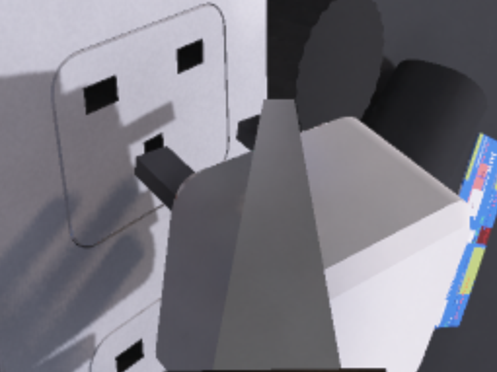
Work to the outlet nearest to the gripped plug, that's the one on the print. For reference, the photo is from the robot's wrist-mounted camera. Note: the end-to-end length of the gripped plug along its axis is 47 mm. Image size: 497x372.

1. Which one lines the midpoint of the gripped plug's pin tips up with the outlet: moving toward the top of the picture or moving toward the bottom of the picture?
up
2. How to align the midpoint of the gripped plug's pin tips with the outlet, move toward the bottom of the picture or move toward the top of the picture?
up
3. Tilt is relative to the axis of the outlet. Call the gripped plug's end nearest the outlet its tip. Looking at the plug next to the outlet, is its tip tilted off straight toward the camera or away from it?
Its tip is tilted off away from the camera.
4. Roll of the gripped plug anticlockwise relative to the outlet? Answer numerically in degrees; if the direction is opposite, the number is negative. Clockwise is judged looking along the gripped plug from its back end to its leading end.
0.0
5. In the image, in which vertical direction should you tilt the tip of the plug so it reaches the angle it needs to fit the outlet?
Down
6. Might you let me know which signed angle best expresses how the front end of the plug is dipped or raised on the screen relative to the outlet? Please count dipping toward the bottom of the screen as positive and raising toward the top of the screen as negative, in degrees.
-17.2°
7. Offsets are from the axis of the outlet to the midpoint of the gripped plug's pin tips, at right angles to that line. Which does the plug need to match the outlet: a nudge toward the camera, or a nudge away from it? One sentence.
It needs a nudge toward the camera.
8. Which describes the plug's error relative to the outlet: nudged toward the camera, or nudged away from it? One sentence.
It's nudged away from the camera.
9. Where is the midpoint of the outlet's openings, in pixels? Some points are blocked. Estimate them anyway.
[152, 122]
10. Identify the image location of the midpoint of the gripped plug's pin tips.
[195, 181]
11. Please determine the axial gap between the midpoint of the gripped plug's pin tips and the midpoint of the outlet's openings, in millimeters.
7.8 mm
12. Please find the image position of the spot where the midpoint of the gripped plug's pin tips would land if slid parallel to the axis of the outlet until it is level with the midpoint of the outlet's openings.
[165, 169]
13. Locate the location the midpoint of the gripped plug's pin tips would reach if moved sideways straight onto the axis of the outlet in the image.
[183, 134]
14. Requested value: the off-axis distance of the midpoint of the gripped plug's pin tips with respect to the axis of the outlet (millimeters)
11.1 mm
